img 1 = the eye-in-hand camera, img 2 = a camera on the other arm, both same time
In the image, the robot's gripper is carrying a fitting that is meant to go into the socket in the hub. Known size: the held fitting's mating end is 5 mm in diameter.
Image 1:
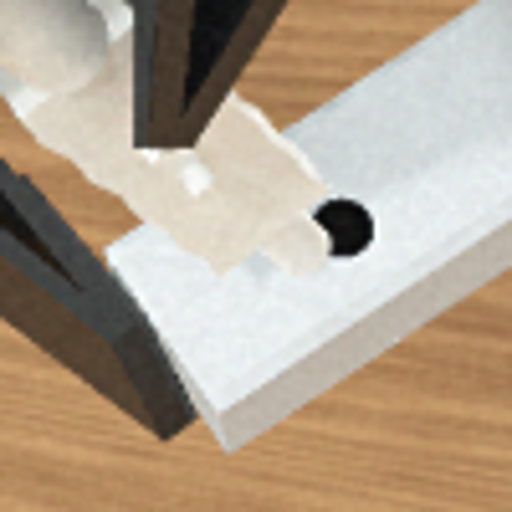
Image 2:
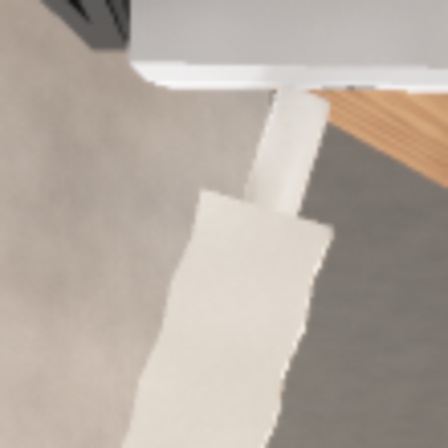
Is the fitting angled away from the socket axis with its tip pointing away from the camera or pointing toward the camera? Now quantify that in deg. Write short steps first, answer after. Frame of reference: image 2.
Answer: If it were straight, the fitting would be seen about 88° from end-on
It's seen about 79° from end-on
Its rear end leans 88 - 79 = 9° toward the camera, so its tip points away from the camera
=> away, 9°

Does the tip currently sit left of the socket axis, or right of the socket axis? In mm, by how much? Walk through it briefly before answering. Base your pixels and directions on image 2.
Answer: Tip at (304, 96), socket at (349, 87)
Gap along the axis ≈ 0.8 mm
Pushed straight in, it lands at (304, 86)
Its miss has a component of 44.7 px left
Scale that way ≈ 11.28 px/mm
Offset = 44.7 / 11.28 = 4.0 mm
=> left, 4.0 mm

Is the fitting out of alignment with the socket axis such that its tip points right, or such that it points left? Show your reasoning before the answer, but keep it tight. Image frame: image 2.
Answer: Tip at (304, 96)
20 mm back along its center line: (235, 315)
If it were straight, that would be at (299, 324)
The difference has a component of 62.7 px left
At about 11.57 px/mm, that's 62.7 / 11.57 = 5.4 mm
Its rear end leans asin(5.4 / 20) = 16° that way, so its tip points right
=> right
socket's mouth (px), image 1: (342, 228)
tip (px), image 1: (303, 249)
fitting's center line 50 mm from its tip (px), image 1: (51, 38)
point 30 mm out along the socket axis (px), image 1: (334, 98)
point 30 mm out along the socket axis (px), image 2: (342, 431)
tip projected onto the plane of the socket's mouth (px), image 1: (304, 252)
